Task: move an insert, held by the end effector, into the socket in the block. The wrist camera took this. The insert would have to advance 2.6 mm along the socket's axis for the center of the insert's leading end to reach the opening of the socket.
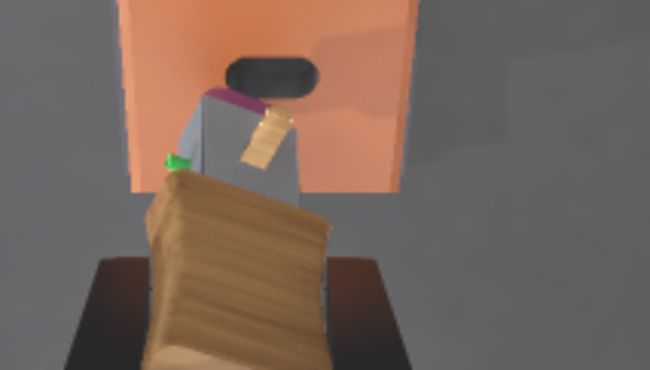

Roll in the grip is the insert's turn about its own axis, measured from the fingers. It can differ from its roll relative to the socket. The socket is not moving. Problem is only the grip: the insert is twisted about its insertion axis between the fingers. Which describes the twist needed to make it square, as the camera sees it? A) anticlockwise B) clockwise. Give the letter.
A

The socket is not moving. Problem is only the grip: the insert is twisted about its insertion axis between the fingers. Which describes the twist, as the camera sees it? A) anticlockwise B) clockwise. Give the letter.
B

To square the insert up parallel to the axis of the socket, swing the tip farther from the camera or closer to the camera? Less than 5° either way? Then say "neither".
neither

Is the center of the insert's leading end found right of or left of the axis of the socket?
left

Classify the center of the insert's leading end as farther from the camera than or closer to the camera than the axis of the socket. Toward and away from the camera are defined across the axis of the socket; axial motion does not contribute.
farther

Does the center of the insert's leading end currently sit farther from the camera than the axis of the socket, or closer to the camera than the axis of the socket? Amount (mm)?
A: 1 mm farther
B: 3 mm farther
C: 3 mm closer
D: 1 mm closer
B

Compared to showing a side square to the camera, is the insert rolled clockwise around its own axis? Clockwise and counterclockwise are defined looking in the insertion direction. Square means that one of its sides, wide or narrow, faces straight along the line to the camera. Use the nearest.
yes

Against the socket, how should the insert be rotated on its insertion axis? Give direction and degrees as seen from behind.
Anticlockwise 24°

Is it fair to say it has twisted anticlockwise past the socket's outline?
No

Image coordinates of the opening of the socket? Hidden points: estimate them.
x=271, y=77

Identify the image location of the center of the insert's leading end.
x=238, y=109

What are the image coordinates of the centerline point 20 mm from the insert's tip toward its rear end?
x=238, y=207

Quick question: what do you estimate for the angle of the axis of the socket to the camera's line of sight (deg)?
36

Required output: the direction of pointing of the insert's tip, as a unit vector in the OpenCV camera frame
[0.00, -0.71, 0.71]

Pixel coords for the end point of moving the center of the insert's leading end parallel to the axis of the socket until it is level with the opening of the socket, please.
x=238, y=98

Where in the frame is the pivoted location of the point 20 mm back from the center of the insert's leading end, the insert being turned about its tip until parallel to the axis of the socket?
x=238, y=207
